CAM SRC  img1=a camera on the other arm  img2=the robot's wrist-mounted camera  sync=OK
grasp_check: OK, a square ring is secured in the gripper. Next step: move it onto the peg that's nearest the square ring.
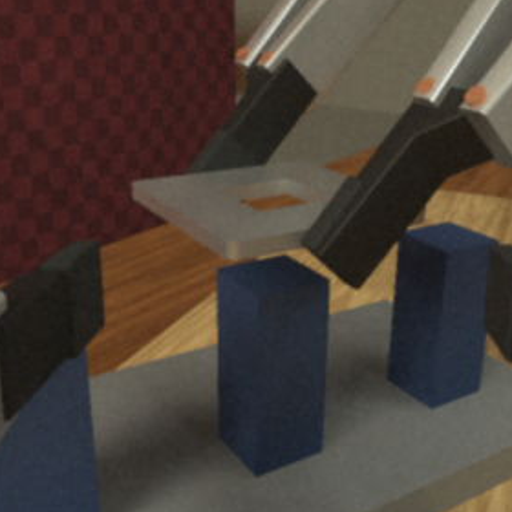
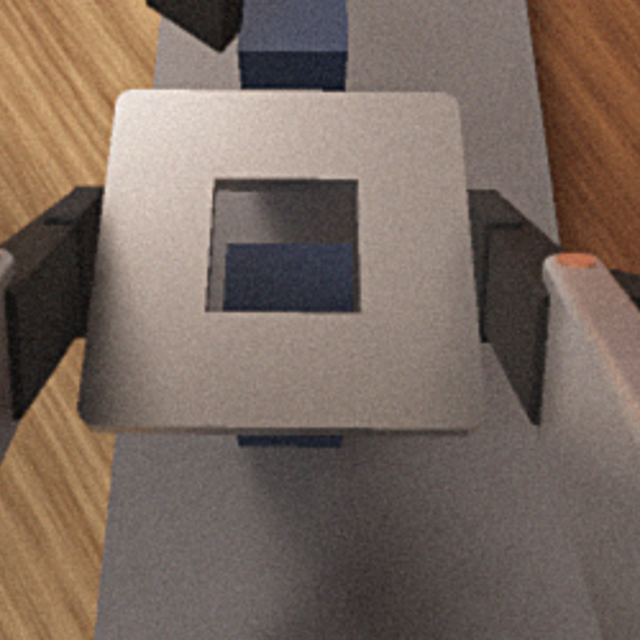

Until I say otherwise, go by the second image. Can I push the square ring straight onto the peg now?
Yes. It's lined up and straight, so guide it straight on.
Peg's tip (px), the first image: (272, 273)
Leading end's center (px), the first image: (274, 209)
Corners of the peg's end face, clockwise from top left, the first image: (216, 267), (285, 254), (330, 279), (257, 296)
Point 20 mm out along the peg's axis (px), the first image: (273, 203)
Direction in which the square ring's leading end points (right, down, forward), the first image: [-0.03, 0.94, 0.35]
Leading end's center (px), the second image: (285, 255)
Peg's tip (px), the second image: (288, 300)
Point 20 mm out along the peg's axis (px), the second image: (286, 250)
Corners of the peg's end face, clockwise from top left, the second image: (226, 242), (351, 243), (353, 363), (219, 362)
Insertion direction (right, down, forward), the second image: [-0.01, 0.49, 0.87]
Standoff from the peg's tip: 18 mm
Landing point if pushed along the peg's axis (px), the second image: (286, 301)
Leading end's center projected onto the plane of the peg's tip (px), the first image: (273, 273)
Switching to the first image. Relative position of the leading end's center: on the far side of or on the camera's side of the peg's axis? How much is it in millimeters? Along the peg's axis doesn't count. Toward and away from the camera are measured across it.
0 mm
